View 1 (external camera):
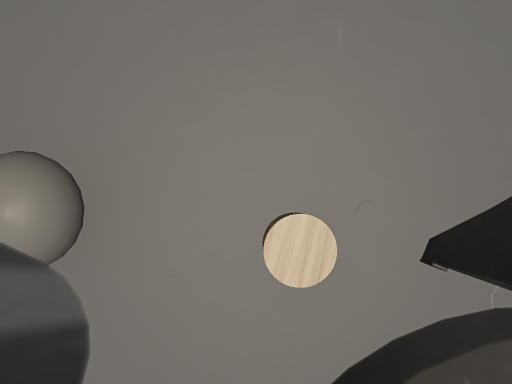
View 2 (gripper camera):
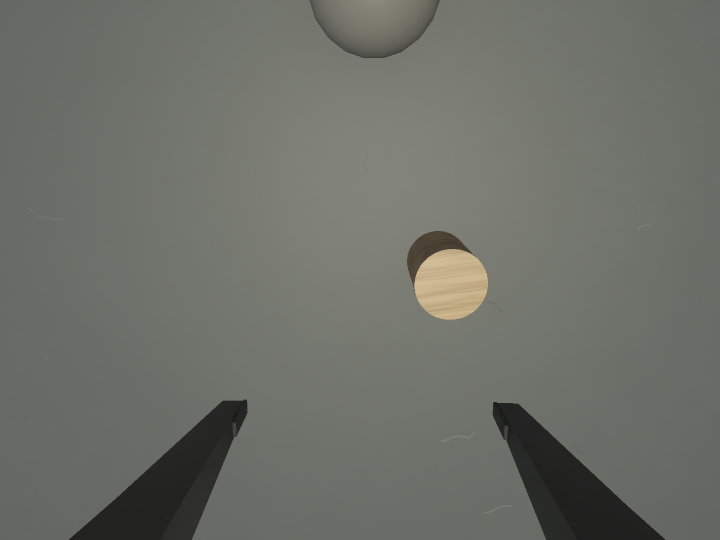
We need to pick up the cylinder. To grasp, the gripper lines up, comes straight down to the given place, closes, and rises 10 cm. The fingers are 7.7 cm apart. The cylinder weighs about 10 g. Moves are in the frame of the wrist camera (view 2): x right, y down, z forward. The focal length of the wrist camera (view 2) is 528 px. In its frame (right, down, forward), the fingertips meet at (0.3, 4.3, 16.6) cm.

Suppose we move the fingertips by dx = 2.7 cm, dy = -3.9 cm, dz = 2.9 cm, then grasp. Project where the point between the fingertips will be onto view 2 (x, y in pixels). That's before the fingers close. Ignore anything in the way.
(440, 279)

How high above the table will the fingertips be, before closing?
1.8 cm

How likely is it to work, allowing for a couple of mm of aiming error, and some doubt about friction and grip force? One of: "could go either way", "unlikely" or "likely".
likely

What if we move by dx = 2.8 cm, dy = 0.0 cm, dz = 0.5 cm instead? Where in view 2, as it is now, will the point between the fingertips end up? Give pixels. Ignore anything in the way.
(454, 403)
